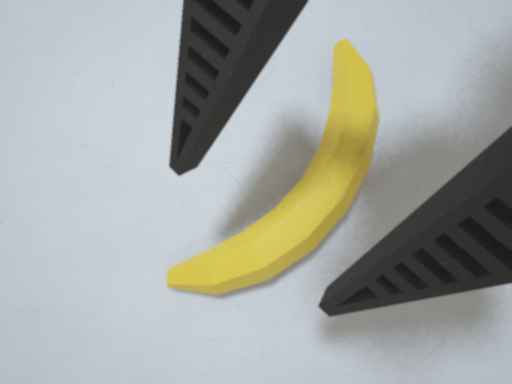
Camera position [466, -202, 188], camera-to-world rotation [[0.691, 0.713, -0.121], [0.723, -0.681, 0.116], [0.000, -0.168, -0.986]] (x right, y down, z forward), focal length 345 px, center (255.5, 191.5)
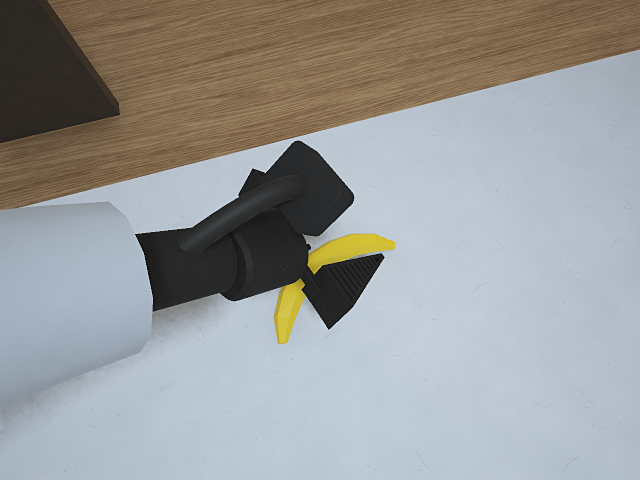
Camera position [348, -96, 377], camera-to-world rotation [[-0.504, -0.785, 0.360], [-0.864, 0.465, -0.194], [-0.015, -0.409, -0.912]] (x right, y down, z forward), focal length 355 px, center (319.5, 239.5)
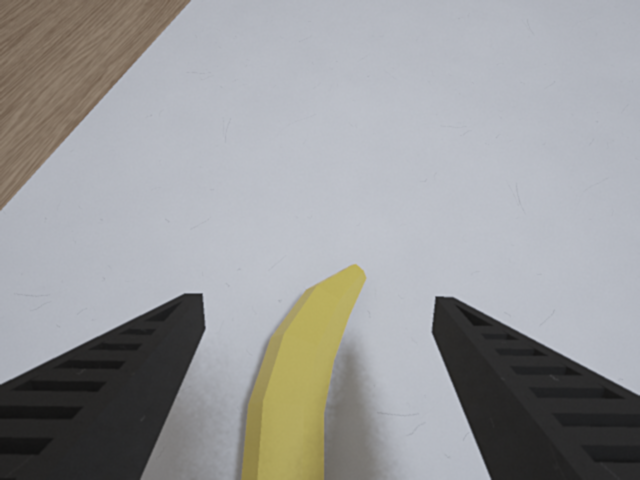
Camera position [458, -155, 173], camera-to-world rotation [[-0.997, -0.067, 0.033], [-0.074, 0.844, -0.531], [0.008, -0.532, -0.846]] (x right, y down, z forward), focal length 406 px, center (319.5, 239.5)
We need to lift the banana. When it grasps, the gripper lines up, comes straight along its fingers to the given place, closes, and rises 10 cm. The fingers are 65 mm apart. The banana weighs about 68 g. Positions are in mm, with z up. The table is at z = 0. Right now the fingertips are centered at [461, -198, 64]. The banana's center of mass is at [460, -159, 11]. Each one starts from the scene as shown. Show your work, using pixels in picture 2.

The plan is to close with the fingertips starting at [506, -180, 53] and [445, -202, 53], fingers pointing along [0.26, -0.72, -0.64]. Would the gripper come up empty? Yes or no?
Open fingertips: [318, 209] and [368, 246]
Their height above the table: 53 mm
Way in: clear.
Between the pads: nothing. They close 32 mm to the side of it.
Answer: Yes

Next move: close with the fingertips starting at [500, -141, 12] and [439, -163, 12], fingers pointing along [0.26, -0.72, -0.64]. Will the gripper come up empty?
Open fingertips: [291, 247] and [336, 283]
Their height above the table: 12 mm
Way in: clear.
The fingers overlap it by 26 mm from their tips.
Width at the pads: 27 mm
Once gripped, the pads press on it head-on.
Weight: about 68 g
Center of mass: [322, 269]
The pads can hold that.
Answer: No.
